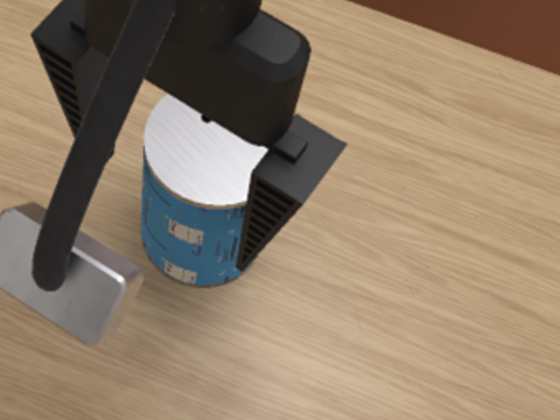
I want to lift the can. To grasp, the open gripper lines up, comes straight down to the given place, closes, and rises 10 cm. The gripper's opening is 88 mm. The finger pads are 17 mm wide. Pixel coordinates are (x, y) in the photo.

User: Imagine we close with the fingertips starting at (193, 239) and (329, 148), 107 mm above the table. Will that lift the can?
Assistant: No
